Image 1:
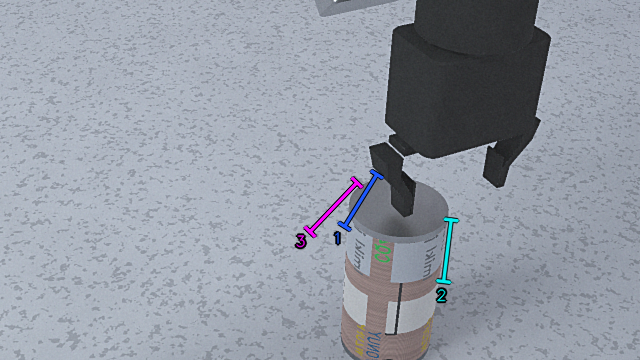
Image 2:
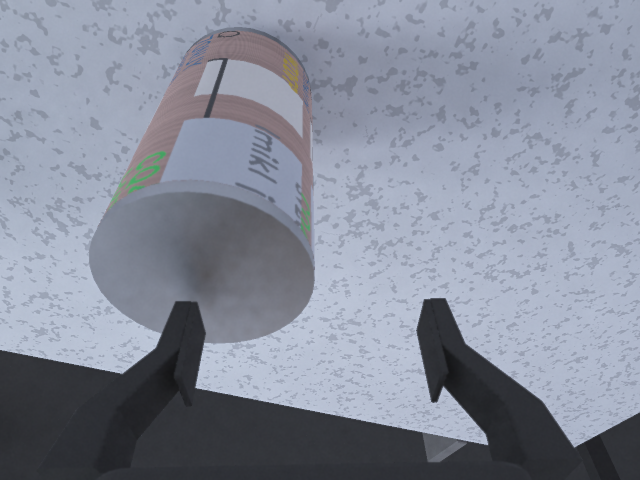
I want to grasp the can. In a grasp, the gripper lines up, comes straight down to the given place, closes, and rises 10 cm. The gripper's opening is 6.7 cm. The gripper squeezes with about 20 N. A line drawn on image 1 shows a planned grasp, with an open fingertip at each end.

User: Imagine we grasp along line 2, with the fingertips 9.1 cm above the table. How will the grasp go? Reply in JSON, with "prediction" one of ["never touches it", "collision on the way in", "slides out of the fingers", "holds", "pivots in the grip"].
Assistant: {"prediction": "slides out of the fingers"}
